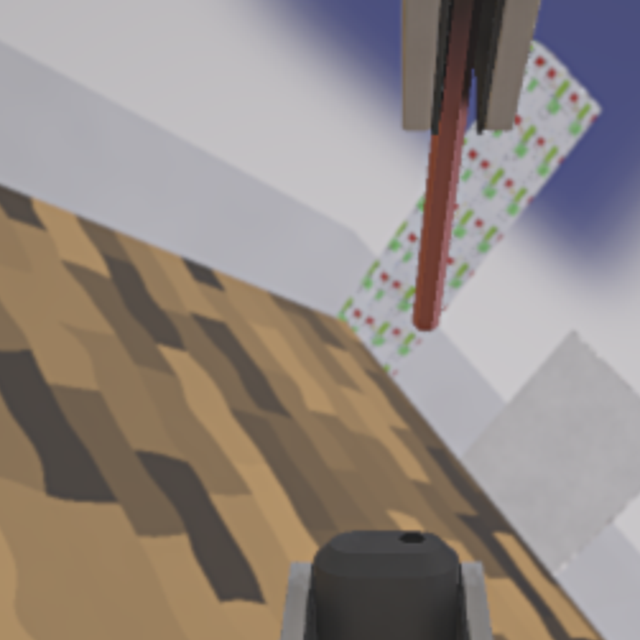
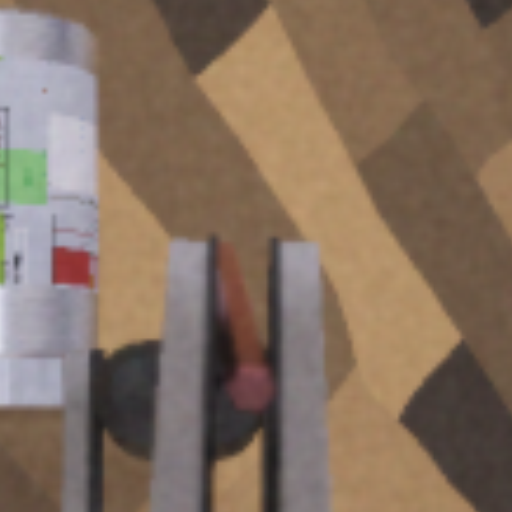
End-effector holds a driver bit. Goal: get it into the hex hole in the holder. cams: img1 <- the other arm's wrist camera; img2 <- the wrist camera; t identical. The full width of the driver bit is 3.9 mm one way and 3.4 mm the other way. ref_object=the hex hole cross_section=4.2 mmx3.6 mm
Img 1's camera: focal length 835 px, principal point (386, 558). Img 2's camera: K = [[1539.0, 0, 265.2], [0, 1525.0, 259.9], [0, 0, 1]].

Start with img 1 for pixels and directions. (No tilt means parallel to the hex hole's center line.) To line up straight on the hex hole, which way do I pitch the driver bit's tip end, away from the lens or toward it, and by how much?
Toward the lens, 25.7°
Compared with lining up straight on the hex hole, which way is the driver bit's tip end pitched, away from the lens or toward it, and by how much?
Away from the lens, 25.7°
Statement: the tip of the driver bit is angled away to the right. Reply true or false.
false
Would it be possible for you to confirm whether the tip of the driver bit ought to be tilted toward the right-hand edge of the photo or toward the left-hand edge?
It ought to be tilted toward the right-hand edge.
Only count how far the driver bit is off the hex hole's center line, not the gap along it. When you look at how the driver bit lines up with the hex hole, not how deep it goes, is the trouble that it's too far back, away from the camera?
Yes
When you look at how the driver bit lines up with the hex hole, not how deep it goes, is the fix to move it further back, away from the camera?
No
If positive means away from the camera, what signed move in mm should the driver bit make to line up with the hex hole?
-8.6 mm
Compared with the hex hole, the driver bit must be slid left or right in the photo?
Left
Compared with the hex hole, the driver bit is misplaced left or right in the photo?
Right
